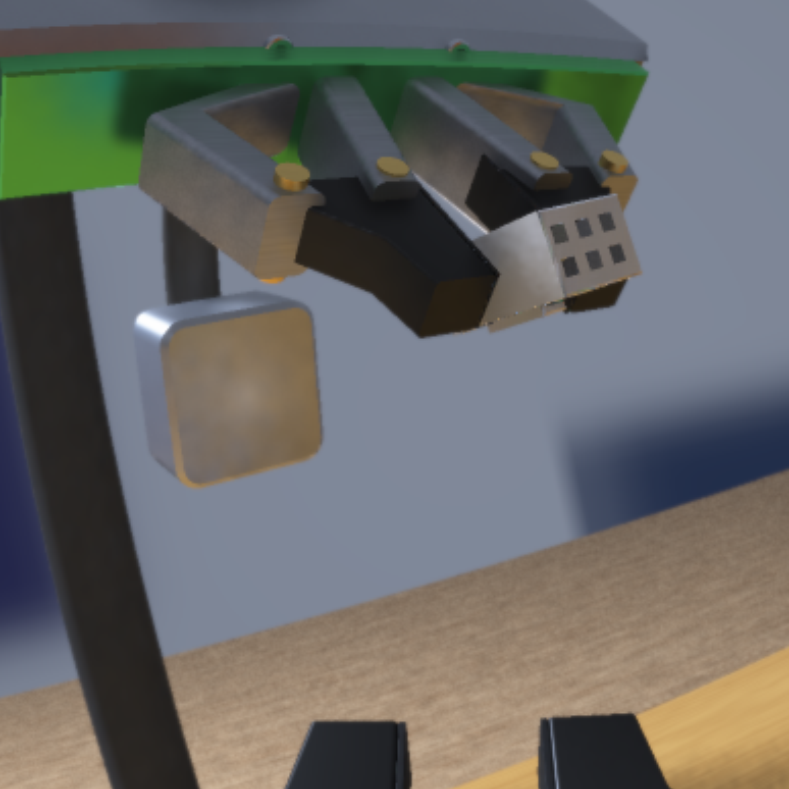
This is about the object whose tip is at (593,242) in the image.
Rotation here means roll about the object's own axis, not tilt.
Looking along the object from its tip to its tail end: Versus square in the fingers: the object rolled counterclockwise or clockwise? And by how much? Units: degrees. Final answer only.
counterclockwise, 6.5°

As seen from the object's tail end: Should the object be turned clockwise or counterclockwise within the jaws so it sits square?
counterclockwise

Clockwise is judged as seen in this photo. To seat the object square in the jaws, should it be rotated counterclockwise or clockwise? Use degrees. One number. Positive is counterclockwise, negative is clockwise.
-6.5
